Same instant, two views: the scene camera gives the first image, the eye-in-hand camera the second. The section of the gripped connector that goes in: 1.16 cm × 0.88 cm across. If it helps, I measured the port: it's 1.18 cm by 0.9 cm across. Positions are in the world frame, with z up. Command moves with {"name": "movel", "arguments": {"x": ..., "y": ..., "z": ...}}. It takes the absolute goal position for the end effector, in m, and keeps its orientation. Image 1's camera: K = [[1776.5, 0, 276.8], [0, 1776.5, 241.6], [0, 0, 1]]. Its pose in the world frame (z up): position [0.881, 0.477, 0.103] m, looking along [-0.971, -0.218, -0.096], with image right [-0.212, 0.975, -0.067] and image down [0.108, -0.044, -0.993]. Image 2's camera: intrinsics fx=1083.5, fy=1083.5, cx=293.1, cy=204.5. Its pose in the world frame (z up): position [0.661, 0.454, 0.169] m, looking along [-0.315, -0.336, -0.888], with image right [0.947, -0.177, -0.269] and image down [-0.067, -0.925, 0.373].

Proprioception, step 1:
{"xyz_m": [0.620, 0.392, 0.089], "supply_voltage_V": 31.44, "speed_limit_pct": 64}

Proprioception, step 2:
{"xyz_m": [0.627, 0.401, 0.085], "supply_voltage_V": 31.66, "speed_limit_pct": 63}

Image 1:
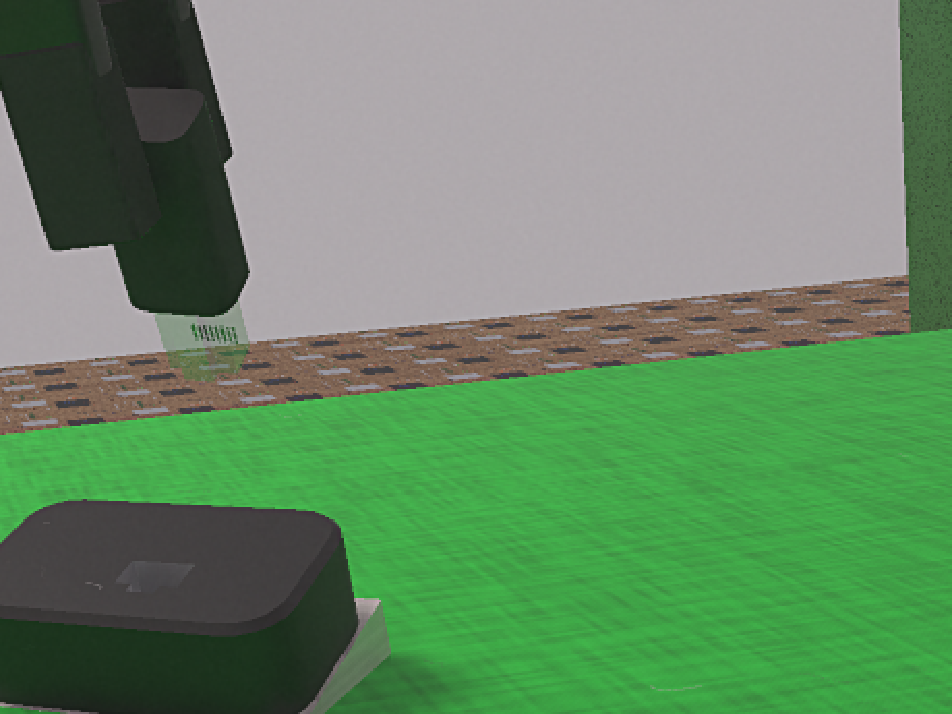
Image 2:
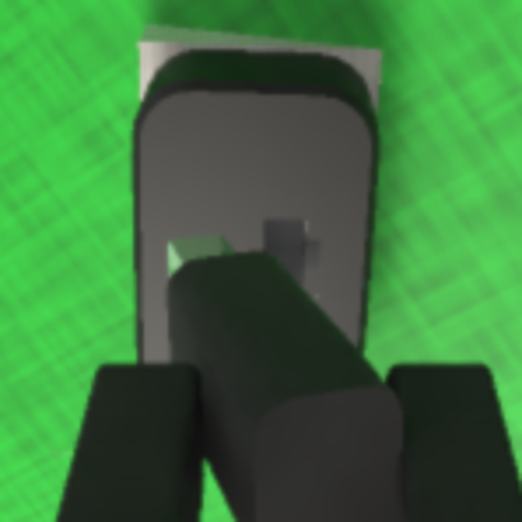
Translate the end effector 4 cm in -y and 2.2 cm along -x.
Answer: {"name": "movel", "arguments": {"x": 0.605, "y": 0.361, "z": 0.085}}
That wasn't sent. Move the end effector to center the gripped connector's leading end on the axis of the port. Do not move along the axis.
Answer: {"name": "movel", "arguments": {"x": 0.635, "y": 0.386, "z": 0.082}}
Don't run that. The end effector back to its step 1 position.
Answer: {"name": "movel", "arguments": {"x": 0.620, "y": 0.392, "z": 0.089}}
